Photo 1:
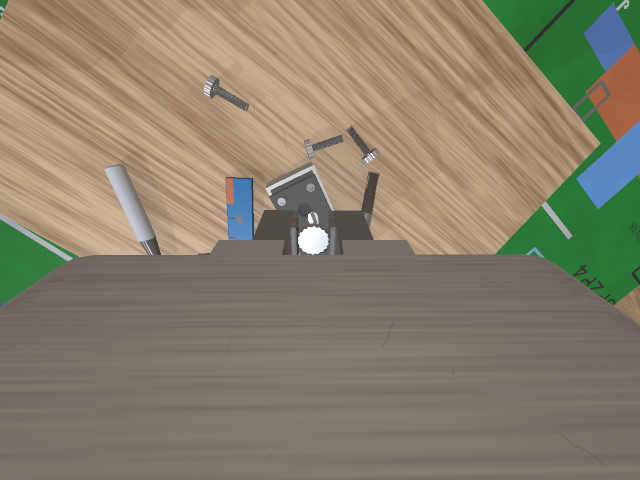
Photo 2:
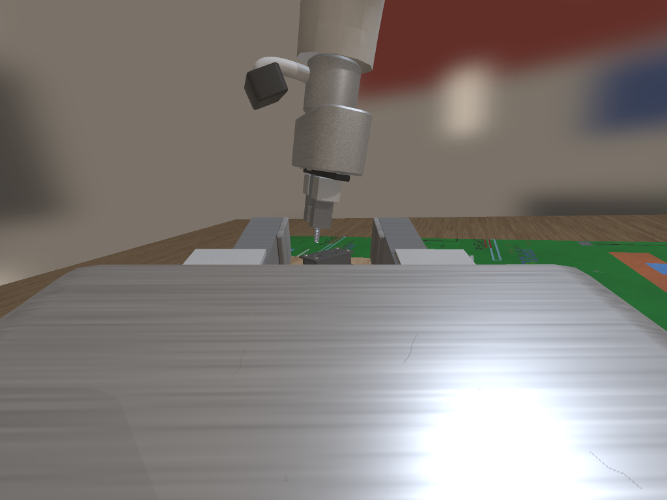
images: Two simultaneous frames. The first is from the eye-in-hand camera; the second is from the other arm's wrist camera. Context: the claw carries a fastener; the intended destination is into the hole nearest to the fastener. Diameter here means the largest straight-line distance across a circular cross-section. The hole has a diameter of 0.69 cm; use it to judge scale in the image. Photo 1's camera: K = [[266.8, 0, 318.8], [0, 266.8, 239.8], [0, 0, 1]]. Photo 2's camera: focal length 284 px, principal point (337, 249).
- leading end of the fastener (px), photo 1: (313, 216)
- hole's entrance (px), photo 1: (305, 209)
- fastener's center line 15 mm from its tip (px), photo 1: (313, 228)
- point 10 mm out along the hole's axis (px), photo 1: (307, 214)
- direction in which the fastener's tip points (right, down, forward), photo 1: [-0.03, -0.46, 0.89]
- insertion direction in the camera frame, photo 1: [-0.12, -0.37, 0.92]
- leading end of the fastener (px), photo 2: (316, 242)
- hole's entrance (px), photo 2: (317, 255)
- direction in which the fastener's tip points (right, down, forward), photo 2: [-0.10, 0.96, 0.27]
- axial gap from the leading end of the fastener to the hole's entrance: 15.5 mm
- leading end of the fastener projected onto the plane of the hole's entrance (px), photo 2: (317, 254)
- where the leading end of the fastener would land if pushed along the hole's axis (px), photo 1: (310, 209)

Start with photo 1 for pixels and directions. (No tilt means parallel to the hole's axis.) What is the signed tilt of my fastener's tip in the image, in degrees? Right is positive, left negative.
7°

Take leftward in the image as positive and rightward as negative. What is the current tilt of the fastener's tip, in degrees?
-7°

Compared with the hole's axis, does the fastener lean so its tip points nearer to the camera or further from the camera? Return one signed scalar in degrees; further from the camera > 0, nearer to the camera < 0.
-4

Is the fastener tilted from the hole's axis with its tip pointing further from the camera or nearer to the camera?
nearer
